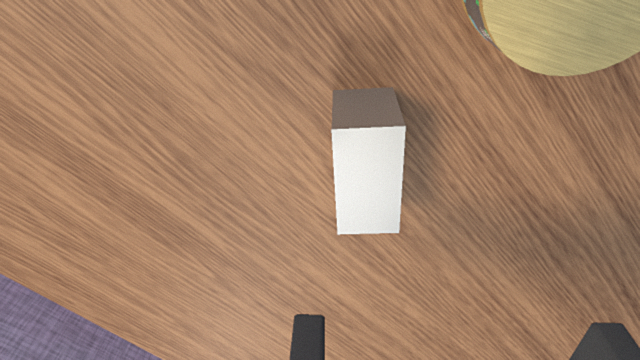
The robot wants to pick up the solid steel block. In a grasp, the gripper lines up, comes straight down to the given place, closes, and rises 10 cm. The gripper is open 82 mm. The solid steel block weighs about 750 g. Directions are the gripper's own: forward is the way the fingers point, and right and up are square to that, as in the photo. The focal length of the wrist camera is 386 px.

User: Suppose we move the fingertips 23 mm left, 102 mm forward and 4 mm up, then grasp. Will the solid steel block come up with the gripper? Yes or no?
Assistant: Yes

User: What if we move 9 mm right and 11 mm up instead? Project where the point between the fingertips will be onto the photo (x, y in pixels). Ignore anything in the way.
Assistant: (484, 321)

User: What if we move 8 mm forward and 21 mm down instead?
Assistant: (434, 354)
